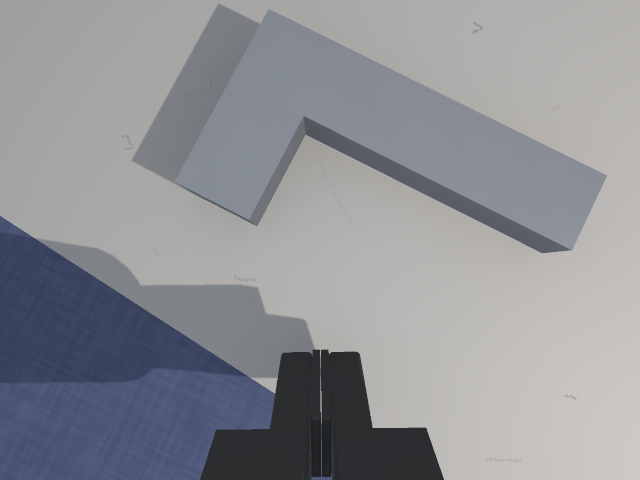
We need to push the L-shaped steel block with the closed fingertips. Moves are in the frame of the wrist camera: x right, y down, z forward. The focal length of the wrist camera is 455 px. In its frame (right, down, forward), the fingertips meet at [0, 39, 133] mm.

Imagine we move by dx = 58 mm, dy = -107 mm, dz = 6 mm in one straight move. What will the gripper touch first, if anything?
The L-shaped steel block

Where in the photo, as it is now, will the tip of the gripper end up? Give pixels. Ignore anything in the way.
[509, 19]

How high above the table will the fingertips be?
14 mm
